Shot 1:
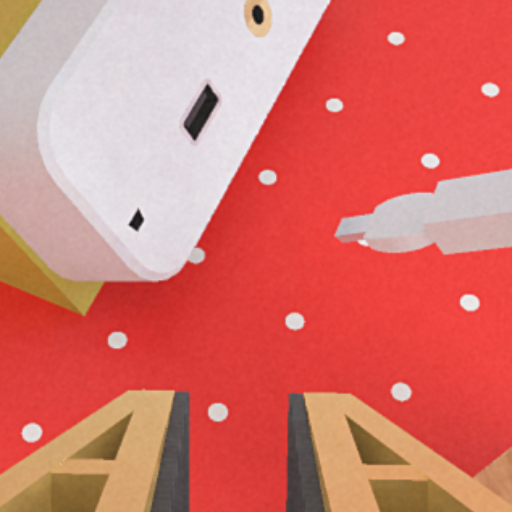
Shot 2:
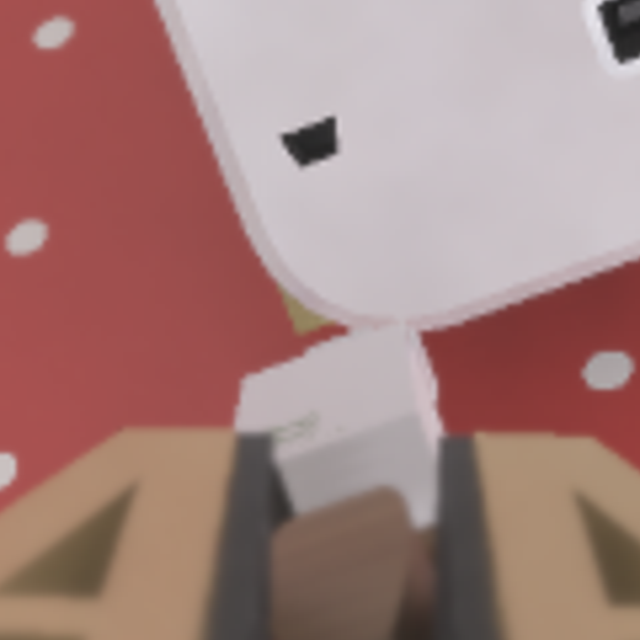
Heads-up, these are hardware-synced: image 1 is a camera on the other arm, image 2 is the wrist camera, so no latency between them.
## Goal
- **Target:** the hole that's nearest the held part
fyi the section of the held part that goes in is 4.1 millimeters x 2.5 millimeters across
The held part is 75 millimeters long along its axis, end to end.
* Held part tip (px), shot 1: (341, 231)
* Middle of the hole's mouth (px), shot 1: (137, 221)
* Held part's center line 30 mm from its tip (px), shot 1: (495, 210)
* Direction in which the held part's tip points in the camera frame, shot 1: [-0.71, 0.08, 0.70]
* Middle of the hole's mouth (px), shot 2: (313, 143)
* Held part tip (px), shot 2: (345, 355)
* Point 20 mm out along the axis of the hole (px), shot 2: (308, 193)
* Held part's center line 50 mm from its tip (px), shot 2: (349, 529)
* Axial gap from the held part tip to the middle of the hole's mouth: 0.045 m
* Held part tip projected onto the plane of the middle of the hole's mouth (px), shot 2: (349, 211)
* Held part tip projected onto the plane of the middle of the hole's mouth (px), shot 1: (155, 237)

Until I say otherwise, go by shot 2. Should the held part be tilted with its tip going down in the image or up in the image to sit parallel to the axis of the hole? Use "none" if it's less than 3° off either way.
Up

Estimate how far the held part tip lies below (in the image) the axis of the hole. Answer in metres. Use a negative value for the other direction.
0.005

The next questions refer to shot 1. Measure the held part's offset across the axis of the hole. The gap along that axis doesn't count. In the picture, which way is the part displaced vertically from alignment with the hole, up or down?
Down
